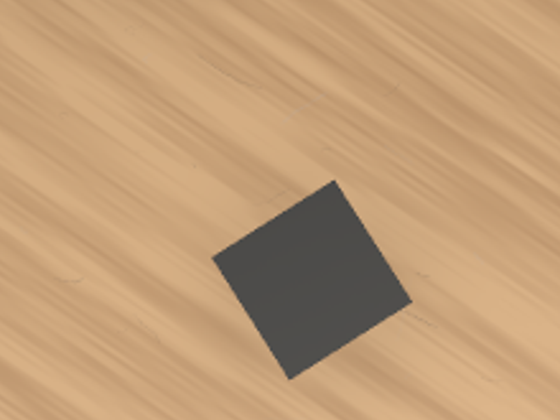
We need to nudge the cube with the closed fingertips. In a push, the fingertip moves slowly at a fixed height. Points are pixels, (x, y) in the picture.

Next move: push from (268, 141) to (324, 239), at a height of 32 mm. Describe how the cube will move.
It slides, and turns clockwise by about 25° (seen from above).
